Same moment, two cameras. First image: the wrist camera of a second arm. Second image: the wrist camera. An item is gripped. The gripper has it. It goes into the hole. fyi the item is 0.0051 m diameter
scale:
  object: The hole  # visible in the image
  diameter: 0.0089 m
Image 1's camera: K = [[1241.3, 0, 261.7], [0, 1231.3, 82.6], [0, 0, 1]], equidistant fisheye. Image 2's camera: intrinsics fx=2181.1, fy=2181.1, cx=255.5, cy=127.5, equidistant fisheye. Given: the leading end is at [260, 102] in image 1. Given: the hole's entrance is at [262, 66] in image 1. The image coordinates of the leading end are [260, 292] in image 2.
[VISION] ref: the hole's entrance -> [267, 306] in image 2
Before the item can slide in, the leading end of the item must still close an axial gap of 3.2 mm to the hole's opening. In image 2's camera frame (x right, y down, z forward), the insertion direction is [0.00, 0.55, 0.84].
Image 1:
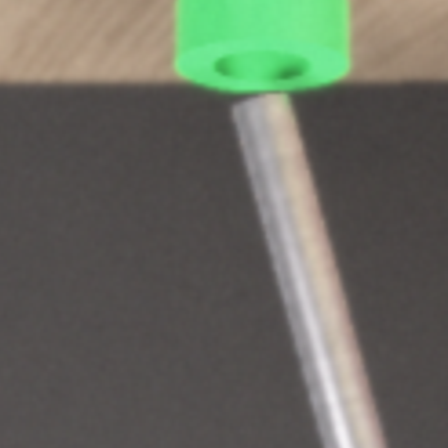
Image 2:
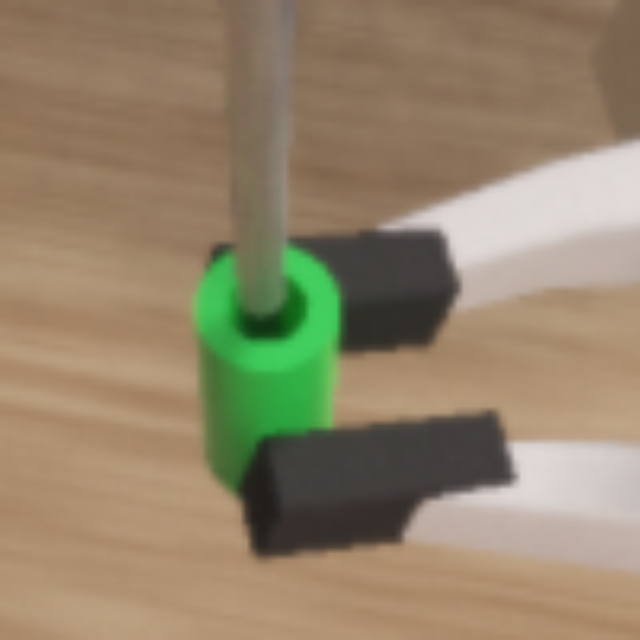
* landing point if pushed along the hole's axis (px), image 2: [260, 306]
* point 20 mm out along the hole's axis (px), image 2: [267, 209]
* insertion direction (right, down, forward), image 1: [0.00, -0.96, 0.29]
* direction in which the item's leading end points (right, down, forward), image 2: [0.01, 0.31, 0.95]
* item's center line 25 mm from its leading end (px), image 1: [335, 374]

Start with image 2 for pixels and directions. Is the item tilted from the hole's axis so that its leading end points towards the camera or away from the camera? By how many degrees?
away, 15°
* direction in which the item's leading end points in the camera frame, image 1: [-0.26, -0.94, 0.23]
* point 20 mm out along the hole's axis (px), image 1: [262, 288]
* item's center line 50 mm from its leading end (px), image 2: [258, 149]
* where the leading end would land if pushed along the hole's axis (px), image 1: [260, 68]

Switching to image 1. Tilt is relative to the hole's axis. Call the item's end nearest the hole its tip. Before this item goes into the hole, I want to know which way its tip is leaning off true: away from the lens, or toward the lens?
Toward the lens
